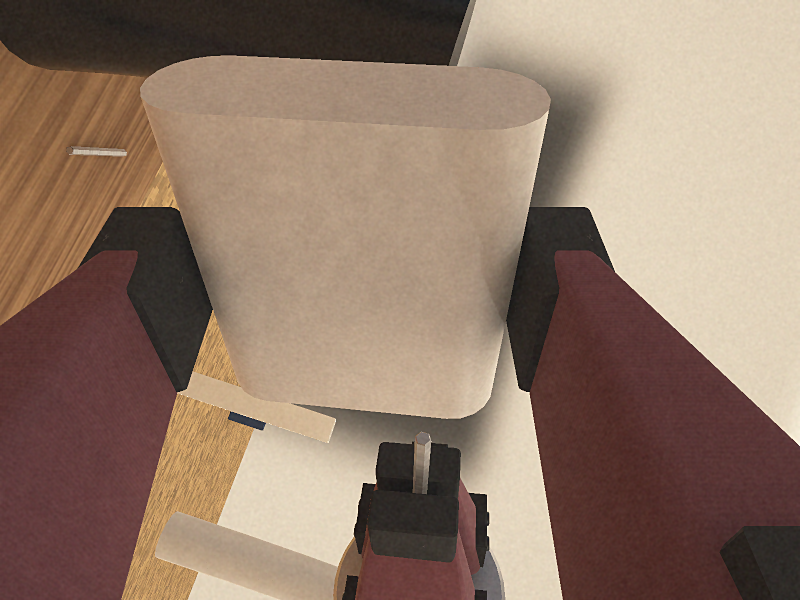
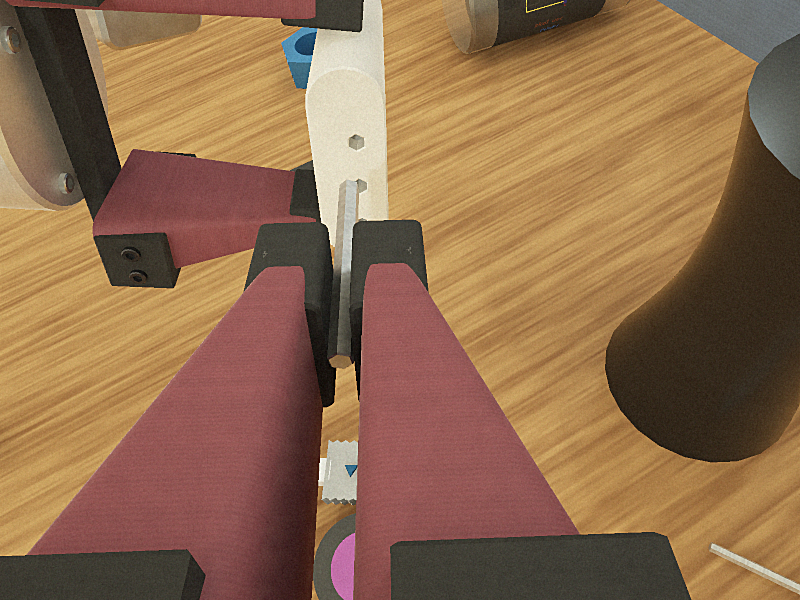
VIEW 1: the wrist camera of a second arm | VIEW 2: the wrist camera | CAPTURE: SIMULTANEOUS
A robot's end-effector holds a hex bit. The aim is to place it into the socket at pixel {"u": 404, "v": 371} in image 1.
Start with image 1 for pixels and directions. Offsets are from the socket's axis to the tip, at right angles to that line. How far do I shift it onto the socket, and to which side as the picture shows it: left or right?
4 mm to the left
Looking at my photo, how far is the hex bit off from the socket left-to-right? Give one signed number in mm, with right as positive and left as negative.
+4 mm
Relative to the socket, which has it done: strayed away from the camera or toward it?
toward
